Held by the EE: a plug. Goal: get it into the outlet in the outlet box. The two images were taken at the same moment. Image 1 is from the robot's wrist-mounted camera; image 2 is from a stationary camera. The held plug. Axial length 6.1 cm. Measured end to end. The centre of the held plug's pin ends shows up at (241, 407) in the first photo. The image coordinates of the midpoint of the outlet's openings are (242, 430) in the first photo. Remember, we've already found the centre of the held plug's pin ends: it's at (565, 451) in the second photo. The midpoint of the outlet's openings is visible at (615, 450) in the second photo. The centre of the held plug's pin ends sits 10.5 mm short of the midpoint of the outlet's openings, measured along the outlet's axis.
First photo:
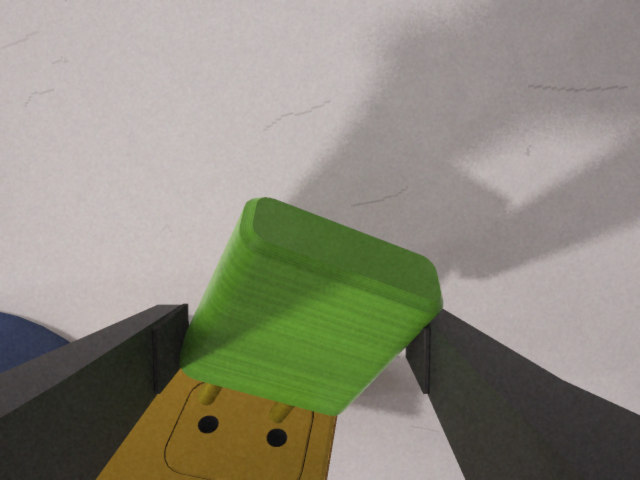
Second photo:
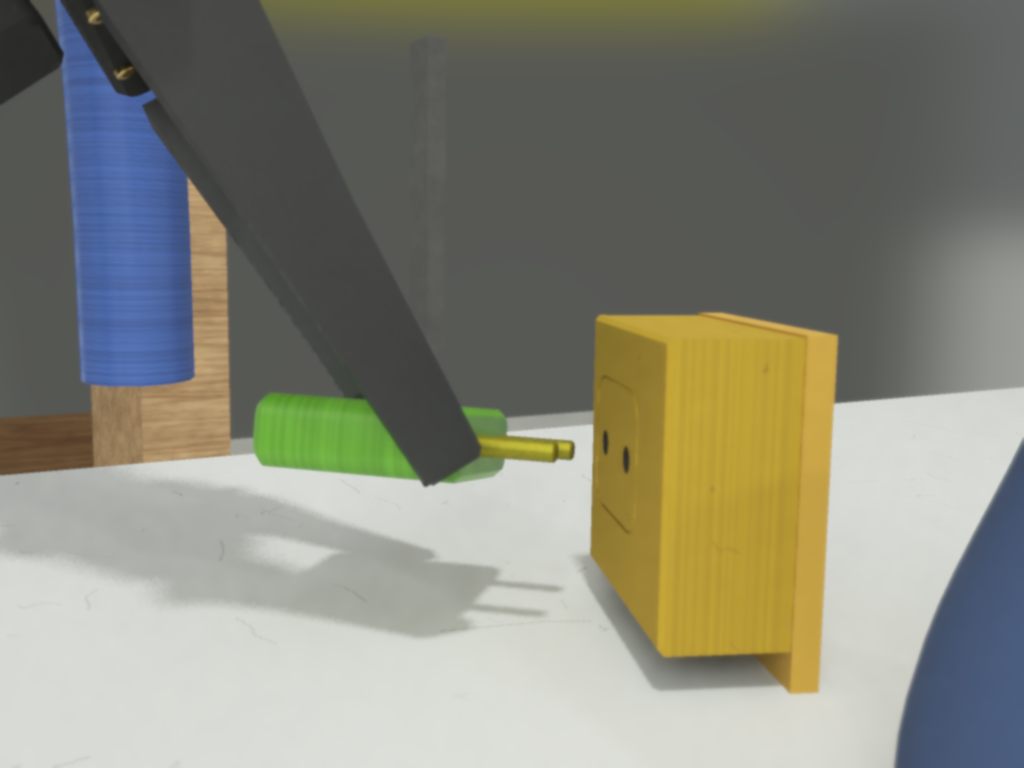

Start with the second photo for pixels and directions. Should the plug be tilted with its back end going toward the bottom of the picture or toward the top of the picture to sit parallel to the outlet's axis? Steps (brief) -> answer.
Leading end at (565, 451)
50 mm back along its center line: (341, 433)
If it were straight, that would be at (321, 454)
The difference has a component of 22.0 px toward the top of the picture
At about 4.76 px/mm, that's 22.0 / 4.76 = 4.6 mm
Its back end leans asin(4.6 / 50) = 5° that way, so its leading end points toward the bottom of the picture
So: Down
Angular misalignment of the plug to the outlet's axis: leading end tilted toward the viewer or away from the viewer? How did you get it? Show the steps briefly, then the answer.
If it were straight, the plug would be seen about 80° from end-on
It's seen about 100° from end-on
Its back end leans 100 - 80 = 20° away from the viewer, so its leading end points toward the viewer
So: Toward
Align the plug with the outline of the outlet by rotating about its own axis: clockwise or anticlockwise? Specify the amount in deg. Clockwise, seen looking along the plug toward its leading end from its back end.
9° clockwise
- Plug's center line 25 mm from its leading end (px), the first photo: (277, 355)
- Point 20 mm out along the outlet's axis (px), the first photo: (240, 384)
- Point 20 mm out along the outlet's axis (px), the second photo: (520, 451)
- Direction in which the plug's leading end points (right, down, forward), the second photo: [0.97, 0.07, -0.23]
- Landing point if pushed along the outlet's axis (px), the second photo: (615, 450)
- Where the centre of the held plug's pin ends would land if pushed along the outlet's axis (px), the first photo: (242, 430)
